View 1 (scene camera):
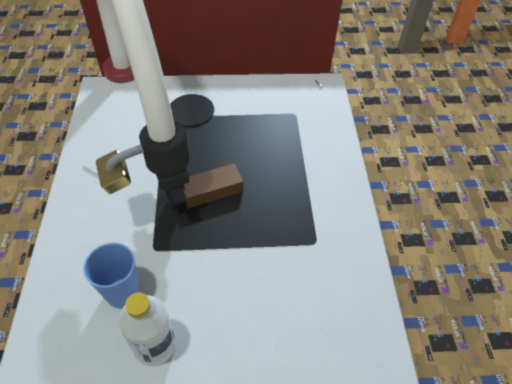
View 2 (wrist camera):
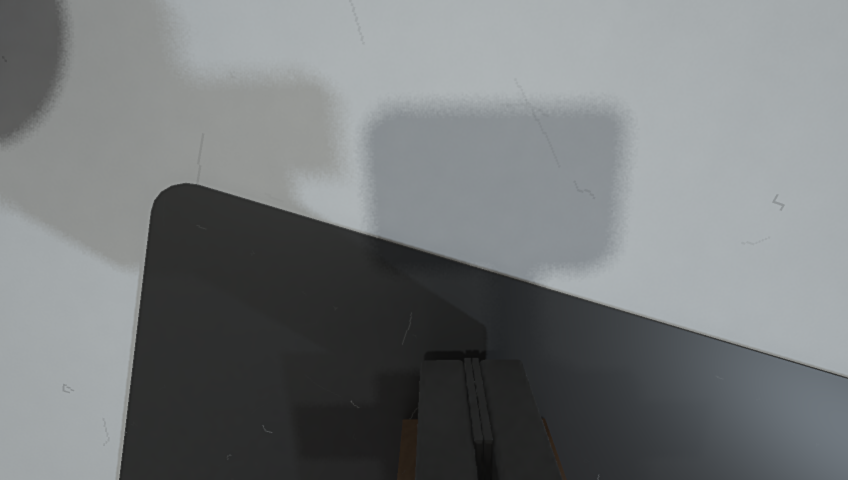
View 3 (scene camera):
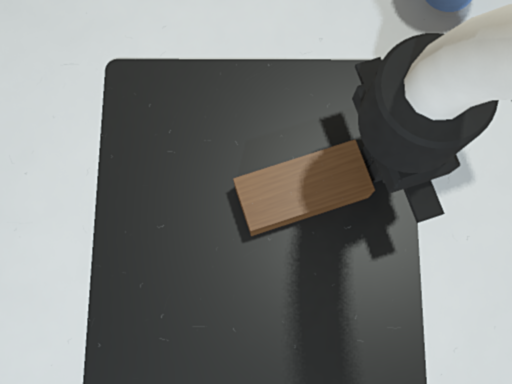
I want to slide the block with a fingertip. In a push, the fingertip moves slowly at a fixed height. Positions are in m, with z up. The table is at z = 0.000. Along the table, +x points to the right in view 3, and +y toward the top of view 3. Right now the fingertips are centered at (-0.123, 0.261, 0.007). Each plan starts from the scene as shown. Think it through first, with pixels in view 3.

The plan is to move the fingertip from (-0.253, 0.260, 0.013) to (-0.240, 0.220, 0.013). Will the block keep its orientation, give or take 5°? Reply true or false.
Center of mass: (302, 188)
Path: (230, 164) to (245, 208)
Looking along the push, its line passes 0.053 m right of the center of mass.
Pushing on the right turns it counterclockwise.
Answer: false

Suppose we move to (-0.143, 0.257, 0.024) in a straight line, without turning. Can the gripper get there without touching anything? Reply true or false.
Path of the gripper's tip: (376, 164) to (356, 164)
Height above the table: 0.007 m to 0.024 m
After 0.007 m, a finger hits the block at (354, 154).
Answer: false
